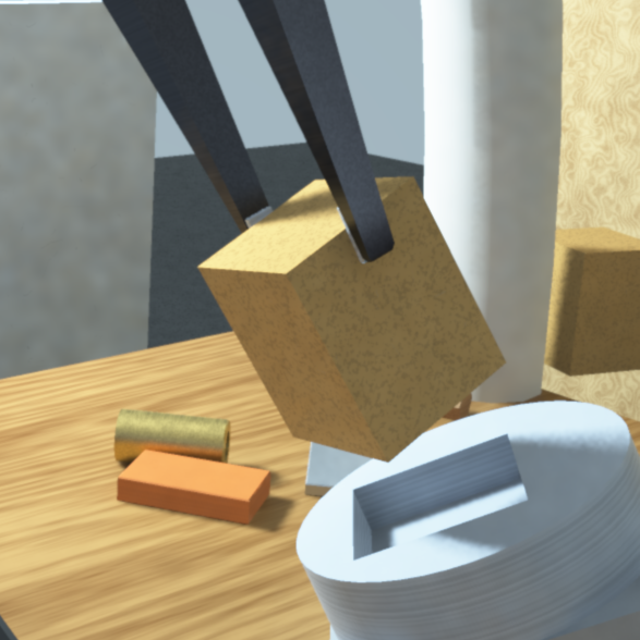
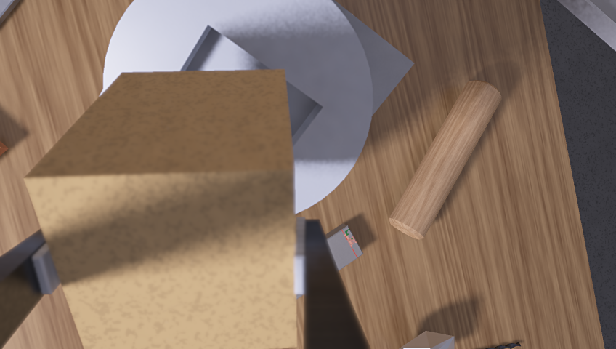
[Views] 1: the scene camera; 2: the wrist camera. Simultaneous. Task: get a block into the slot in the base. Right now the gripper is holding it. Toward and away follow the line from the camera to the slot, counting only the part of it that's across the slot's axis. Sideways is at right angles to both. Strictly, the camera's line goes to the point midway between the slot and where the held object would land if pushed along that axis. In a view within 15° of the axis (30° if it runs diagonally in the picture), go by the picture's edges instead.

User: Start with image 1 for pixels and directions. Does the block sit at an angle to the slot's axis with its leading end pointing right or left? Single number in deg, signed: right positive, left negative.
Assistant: +4
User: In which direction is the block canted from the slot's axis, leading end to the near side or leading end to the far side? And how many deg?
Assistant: 7° to the far side
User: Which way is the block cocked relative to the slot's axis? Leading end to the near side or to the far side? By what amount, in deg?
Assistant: 7° to the far side
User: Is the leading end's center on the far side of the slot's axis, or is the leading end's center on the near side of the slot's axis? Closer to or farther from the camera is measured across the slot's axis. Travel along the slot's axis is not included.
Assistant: far side
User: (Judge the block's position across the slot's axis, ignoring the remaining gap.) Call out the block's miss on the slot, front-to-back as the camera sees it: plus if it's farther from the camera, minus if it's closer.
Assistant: +2.1 mm
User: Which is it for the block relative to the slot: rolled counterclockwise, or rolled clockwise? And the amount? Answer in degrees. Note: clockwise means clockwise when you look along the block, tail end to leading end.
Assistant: 36° counterclockwise
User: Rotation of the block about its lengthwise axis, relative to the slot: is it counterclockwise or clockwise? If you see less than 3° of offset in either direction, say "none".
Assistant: counterclockwise
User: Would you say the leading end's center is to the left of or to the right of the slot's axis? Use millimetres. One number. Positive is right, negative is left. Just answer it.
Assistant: +1.2
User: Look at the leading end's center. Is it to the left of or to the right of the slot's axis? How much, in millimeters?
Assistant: 1.2 mm right
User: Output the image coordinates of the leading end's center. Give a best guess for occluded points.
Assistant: (396, 401)
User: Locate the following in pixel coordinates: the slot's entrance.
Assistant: (433, 494)
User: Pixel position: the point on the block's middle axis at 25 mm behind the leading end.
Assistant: (364, 341)
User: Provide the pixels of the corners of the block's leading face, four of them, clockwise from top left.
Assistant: (293, 437), (402, 347), (506, 362), (388, 463)
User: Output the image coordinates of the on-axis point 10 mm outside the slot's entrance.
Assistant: (422, 469)
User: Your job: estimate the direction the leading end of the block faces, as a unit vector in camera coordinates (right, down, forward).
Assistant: [0.48, 0.83, 0.28]
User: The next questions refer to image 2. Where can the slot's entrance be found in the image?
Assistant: (230, 121)
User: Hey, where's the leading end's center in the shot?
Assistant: (212, 143)
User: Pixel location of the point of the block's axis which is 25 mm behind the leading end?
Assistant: (204, 176)
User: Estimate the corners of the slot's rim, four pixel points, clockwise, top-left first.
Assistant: (207, 24), (323, 106), (250, 204), (140, 135)
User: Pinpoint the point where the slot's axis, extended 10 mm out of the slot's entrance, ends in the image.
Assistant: (227, 128)
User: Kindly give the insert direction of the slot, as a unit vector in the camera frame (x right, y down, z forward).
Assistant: [0.00, -0.39, 0.92]
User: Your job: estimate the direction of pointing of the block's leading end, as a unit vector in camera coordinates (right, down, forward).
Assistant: [-0.07, -0.50, 0.86]
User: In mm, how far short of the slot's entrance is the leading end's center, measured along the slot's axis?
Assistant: 35.5 mm
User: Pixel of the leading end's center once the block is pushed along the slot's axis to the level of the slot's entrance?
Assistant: (227, 116)
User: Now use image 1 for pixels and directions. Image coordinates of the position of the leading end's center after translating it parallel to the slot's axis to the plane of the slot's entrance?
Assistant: (436, 490)
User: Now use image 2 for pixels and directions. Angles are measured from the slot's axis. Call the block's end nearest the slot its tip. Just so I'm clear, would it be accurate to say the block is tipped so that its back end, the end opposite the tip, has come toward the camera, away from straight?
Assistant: No
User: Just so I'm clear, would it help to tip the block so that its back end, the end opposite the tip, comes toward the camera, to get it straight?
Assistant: Yes
